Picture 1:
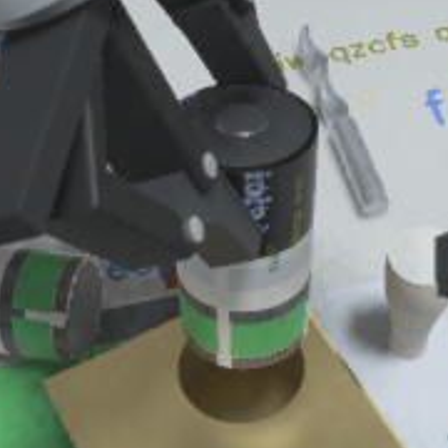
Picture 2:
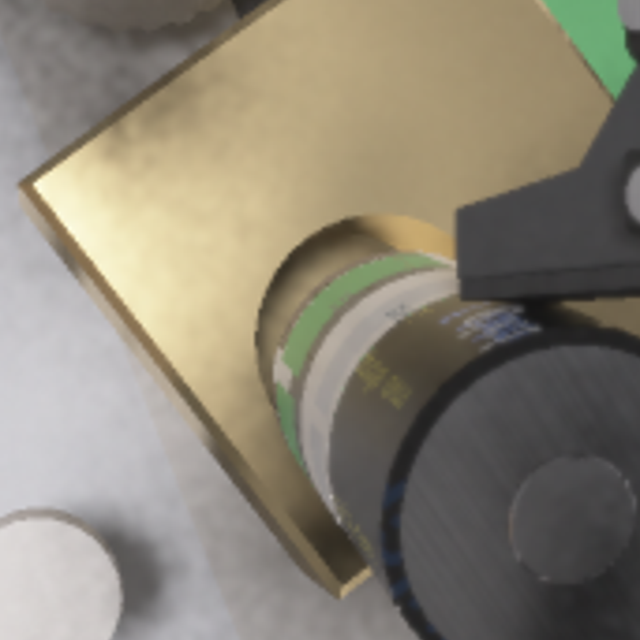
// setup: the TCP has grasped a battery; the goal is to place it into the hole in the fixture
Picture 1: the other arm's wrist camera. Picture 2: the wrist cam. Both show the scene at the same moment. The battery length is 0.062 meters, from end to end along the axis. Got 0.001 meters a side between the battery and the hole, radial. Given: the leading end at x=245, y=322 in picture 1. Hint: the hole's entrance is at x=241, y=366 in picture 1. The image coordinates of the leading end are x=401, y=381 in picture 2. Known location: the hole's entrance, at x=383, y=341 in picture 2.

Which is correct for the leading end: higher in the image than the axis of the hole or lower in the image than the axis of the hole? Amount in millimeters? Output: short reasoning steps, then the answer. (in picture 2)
Leading end at x=401, y=381, hole at x=383, y=341
Gap along the axis ≈ 14.2 mm
Pushed straight in, it lands at x=376, y=380
Its miss has a component of 38.4 px toward the bottom of the picture
Scale that way ≈ 7.39 px/mm
Offset = 38.4 / 7.39 = 5.2 mm
Answer: lower, 5.2 mm
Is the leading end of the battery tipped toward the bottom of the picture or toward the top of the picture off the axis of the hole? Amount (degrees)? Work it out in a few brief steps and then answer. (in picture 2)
Leading end at x=401, y=381
50 mm back along its center line: x=528, y=483
If it were straight, that would be at x=535, y=385
The difference has a component of 99.0 px toward the bottom of the picture
At about 10.85 px/mm, that's 99.0 / 10.85 = 9.1 mm
Its rear end leans asin(9.1 / 50) = 10° that way, so its leading end points toward the top of the picture
Answer: up, 10 deg
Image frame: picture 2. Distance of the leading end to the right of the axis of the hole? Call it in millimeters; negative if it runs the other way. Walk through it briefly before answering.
Leading end at x=401, y=381, hole at x=383, y=341
Gap along the axis ≈ 14.2 mm
Pushed straight in, it lands at x=376, y=380
Its miss has a component of 7.0 px to the left
Scale that way ≈ 7.21 px/mm
Offset = 7.0 / 7.21 = 1.0 mm
Answer: -1.0
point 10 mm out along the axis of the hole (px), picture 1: x=239, y=347
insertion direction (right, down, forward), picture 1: [0.04, 0.48, 0.88]
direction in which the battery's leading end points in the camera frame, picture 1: [0.01, 0.63, 0.78]
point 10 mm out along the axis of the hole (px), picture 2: x=401, y=340
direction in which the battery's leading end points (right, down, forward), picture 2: [-0.08, -0.19, 0.98]
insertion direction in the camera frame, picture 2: [-0.09, -0.01, 1.00]
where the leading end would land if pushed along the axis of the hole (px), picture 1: x=247, y=351
